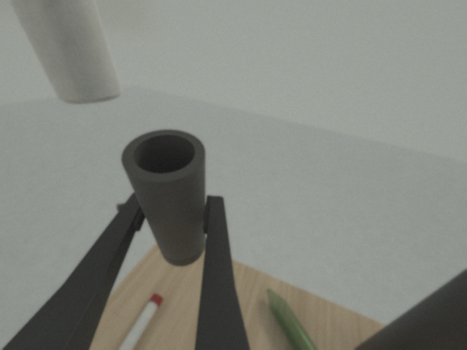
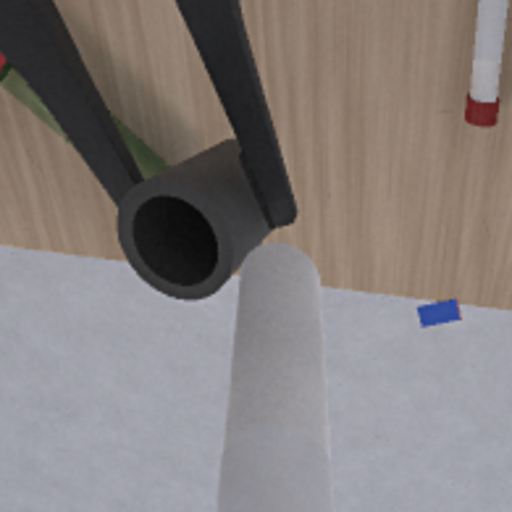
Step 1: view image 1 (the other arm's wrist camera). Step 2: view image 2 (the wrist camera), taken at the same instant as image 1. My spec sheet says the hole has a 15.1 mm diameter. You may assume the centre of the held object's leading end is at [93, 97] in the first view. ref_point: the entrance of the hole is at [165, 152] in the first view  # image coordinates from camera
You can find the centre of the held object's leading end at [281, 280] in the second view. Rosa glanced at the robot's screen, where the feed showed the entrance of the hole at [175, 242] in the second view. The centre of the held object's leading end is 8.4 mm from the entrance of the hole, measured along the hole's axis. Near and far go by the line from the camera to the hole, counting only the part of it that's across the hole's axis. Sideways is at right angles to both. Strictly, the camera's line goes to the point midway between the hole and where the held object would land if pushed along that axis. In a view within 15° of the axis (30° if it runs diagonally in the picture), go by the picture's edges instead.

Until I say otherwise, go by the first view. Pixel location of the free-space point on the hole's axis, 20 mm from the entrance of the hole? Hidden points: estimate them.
[148, 67]
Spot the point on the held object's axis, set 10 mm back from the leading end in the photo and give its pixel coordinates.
[74, 49]
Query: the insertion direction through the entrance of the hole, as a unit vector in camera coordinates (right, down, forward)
[-0.10, 0.68, 0.73]
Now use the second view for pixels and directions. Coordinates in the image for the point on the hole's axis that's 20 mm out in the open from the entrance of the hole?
[137, 272]
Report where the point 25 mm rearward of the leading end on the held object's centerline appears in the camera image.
[279, 354]
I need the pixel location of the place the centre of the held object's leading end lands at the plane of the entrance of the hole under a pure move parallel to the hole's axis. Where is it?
[289, 267]
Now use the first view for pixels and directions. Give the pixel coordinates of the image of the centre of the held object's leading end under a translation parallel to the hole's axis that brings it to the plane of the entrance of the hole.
[106, 126]
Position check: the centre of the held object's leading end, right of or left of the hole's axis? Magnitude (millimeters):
left, 11.9 mm
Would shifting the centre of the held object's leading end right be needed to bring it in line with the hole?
yes
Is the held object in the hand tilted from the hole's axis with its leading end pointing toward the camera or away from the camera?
toward
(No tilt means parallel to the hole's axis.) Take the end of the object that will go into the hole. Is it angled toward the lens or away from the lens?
Toward the lens
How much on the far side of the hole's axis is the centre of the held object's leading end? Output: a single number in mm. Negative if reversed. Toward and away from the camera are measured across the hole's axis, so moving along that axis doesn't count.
16.7
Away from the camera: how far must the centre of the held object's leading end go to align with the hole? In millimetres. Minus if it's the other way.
-16.7
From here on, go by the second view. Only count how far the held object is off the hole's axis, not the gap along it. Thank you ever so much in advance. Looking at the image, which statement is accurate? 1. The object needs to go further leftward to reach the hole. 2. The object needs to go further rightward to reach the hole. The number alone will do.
1
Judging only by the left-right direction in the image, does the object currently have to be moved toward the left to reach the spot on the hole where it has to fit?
Yes
